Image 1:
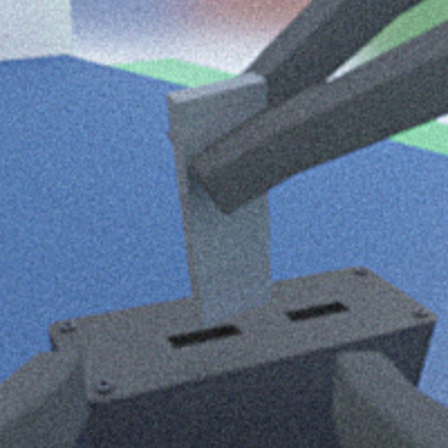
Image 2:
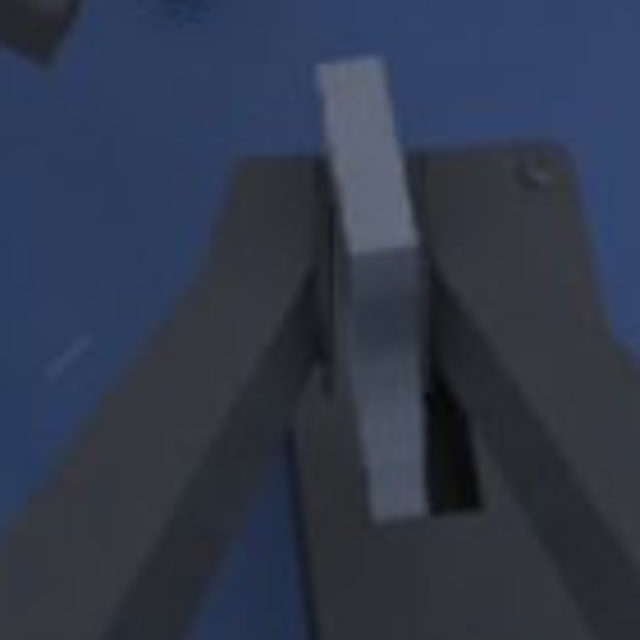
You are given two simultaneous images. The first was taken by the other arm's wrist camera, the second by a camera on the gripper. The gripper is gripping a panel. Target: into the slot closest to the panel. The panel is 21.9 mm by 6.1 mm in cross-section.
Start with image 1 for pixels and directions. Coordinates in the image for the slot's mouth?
[204, 335]
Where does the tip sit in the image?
[233, 308]
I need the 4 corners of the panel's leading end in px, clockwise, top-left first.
[194, 316], [260, 291], [271, 301], [204, 327]
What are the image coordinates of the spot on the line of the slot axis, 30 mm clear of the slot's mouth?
[208, 242]
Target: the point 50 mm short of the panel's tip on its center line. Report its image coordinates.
[219, 133]
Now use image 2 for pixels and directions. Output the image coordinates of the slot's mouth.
[444, 431]
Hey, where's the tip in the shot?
[385, 438]
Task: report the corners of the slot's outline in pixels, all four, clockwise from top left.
[406, 353], [458, 348], [484, 510], [430, 517]
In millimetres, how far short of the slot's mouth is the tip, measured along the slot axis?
13.3 mm
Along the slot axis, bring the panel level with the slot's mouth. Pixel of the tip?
[379, 467]
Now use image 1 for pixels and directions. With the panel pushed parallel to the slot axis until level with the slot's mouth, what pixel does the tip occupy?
[230, 348]
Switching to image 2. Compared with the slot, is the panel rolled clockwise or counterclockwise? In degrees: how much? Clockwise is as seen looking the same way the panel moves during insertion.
counterclockwise, 1 deg
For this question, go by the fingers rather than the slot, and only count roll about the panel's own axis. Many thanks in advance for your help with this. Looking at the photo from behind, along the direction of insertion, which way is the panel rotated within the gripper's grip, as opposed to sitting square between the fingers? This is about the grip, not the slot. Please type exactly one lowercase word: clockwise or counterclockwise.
counterclockwise
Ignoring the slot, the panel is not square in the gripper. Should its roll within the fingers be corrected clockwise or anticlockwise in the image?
Clockwise
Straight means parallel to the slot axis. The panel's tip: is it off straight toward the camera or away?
Toward, by 8°.
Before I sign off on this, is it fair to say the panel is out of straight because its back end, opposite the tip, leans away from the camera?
Yes
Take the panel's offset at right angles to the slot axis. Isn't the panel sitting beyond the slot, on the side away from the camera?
No
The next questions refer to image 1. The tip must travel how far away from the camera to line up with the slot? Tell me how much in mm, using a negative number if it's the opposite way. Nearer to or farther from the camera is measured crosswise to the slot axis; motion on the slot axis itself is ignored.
6.4
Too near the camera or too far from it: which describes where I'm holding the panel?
Too near the camera.
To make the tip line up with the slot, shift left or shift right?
left
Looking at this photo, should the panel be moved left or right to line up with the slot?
It should be moved left.
